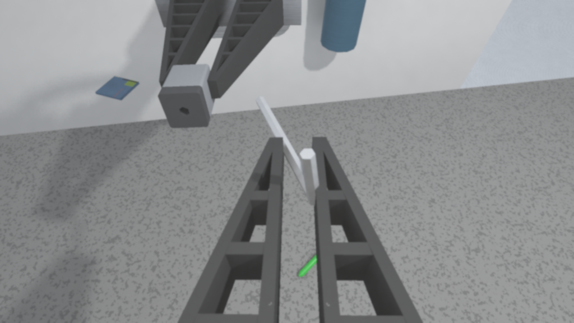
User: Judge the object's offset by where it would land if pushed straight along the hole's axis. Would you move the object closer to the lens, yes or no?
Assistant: No

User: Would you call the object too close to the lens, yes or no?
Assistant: Yes

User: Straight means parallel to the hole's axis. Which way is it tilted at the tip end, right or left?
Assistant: left

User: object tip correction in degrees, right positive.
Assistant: 18

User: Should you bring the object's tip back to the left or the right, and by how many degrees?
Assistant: The right, 18°

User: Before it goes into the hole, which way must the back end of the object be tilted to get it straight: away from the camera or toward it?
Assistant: The back end must be tilted 7° away from the camera.

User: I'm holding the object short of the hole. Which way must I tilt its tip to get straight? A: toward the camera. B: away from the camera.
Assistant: A

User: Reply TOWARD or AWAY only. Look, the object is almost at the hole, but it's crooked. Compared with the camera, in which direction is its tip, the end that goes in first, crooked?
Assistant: AWAY

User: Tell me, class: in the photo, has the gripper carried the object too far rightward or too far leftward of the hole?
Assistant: It has carried it too far rightward.

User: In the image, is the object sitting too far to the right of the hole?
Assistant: Yes
